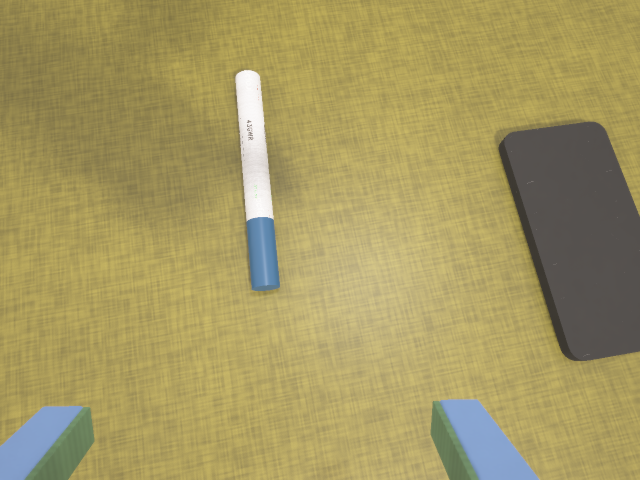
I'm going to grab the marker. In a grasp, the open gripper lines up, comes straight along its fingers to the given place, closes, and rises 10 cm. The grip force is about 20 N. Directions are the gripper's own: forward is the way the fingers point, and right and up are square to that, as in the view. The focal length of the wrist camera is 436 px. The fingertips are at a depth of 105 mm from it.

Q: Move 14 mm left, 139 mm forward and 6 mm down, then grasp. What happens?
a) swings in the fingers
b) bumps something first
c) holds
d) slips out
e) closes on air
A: d

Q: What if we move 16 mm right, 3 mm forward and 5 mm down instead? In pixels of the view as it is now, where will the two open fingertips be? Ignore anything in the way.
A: (167, 433) and (489, 427)

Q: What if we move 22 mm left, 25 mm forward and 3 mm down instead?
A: (59, 380) and (335, 375)

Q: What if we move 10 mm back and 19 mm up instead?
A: (59, 376) and (450, 370)

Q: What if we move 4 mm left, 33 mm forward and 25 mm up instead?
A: (122, 280) and (392, 278)

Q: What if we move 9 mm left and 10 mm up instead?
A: (49, 387) and (396, 382)

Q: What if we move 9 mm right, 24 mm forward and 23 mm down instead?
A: (170, 438) and (433, 433)
